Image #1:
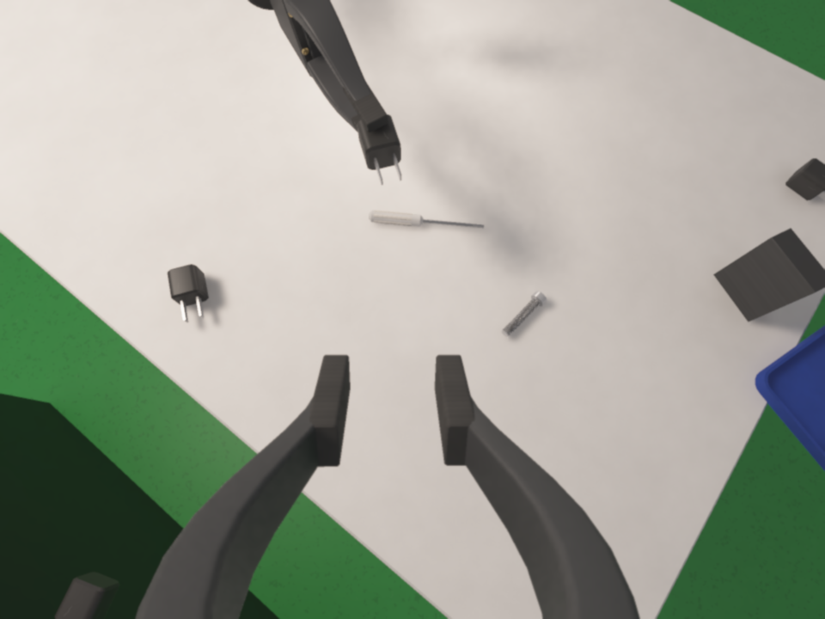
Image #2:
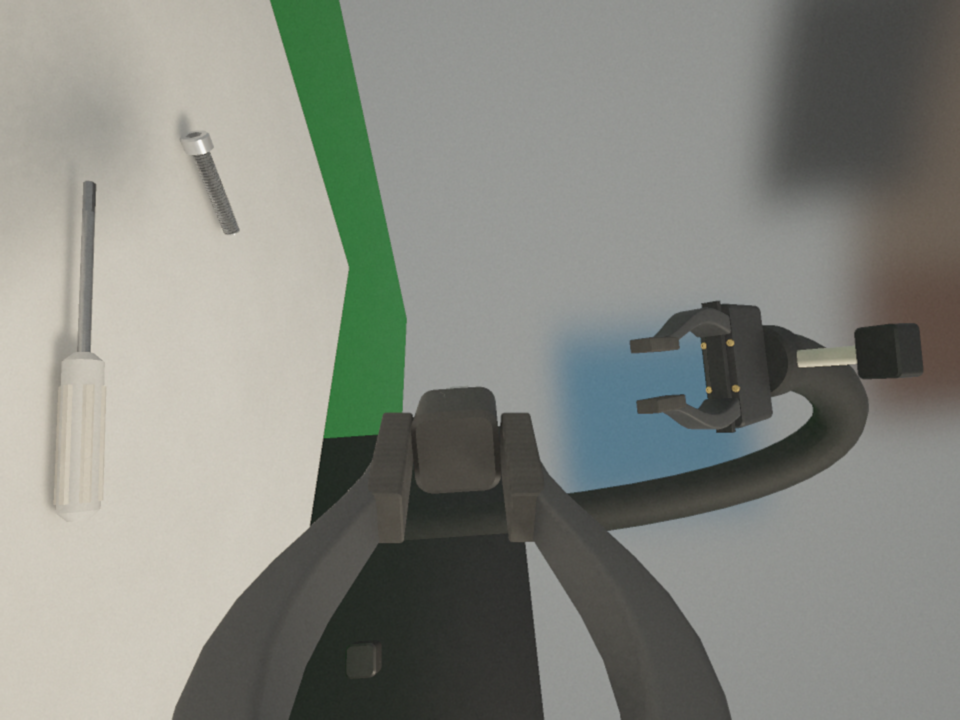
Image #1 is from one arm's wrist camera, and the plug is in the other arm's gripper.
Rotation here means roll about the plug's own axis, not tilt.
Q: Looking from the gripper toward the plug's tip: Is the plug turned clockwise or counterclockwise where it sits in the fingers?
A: Counterclockwise

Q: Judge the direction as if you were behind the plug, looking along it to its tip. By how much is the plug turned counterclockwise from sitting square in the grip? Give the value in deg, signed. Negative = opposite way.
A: 5

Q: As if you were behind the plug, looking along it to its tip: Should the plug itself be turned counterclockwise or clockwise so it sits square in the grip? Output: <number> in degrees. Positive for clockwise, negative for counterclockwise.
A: 5

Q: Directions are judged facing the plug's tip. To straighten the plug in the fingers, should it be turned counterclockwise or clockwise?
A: Counterclockwise

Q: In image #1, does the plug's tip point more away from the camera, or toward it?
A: Toward
